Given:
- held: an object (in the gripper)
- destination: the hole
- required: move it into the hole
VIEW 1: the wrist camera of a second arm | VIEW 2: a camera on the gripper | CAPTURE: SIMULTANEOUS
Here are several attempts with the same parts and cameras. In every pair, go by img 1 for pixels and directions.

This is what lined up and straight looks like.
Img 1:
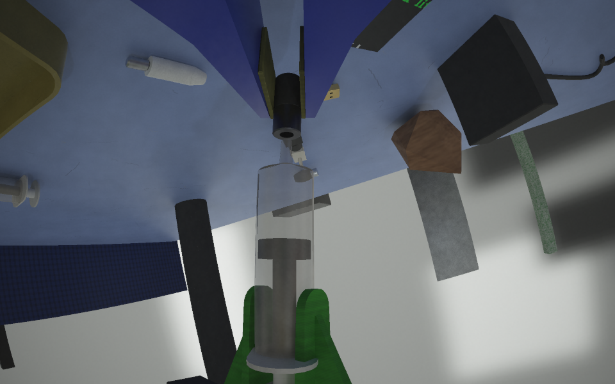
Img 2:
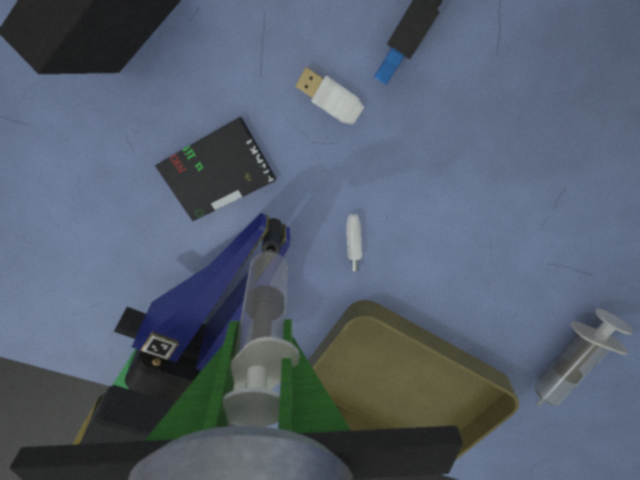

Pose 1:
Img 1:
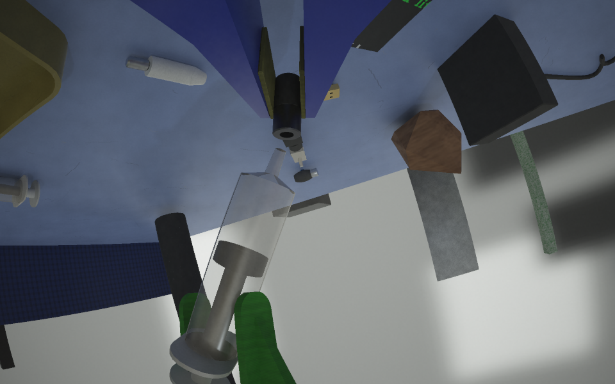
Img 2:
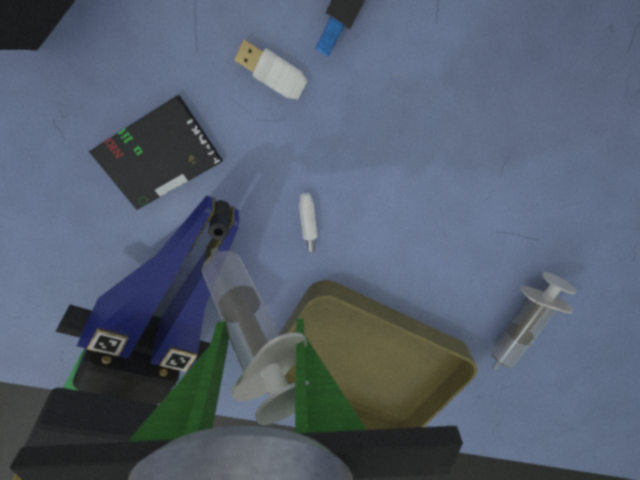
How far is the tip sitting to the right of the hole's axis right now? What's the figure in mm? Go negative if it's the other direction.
-1.9

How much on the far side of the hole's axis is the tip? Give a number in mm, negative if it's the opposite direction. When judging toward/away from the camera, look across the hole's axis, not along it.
-5.5

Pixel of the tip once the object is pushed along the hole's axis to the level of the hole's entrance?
[281, 127]

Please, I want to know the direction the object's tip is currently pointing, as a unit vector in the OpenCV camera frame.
[0.34, -0.93, 0.11]

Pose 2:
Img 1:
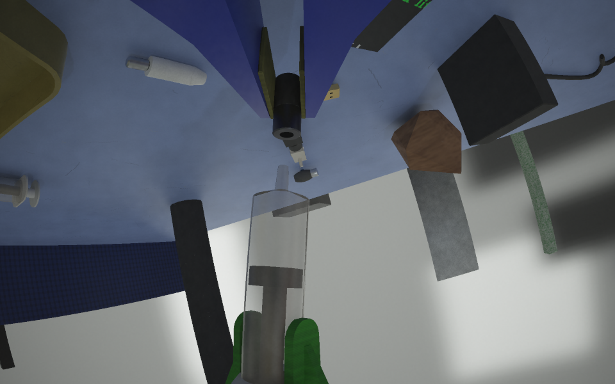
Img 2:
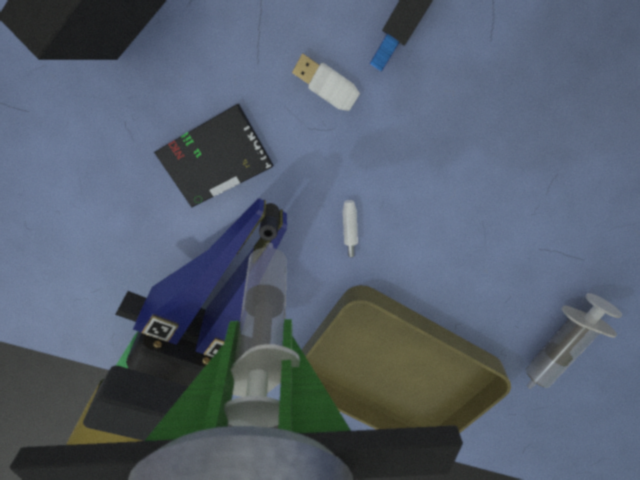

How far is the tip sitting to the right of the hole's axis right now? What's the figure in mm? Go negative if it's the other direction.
-0.9

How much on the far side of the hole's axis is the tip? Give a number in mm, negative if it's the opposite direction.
1.5

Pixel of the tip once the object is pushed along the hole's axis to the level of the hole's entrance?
[284, 136]

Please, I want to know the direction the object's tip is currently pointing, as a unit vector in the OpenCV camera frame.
[0.05, -0.95, 0.30]

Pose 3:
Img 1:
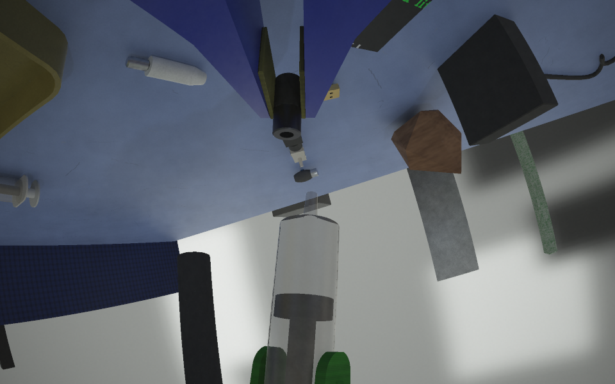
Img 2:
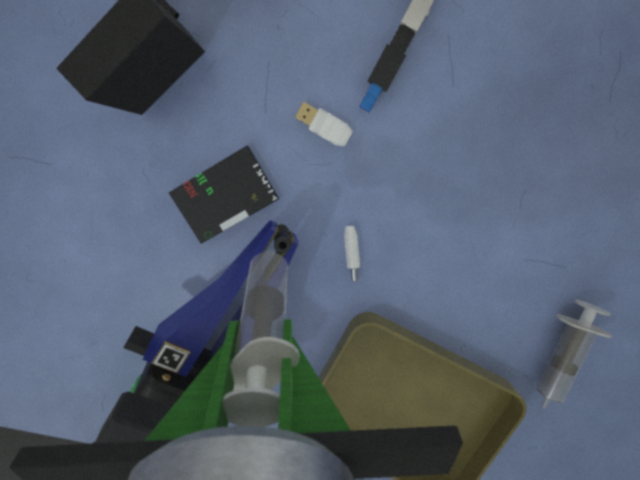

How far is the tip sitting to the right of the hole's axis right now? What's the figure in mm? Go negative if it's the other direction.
8.8

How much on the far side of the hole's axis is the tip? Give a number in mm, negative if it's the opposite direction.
0.3

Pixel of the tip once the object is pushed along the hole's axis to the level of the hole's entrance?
[311, 135]

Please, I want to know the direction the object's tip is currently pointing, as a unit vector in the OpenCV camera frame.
[0.07, -0.88, 0.48]
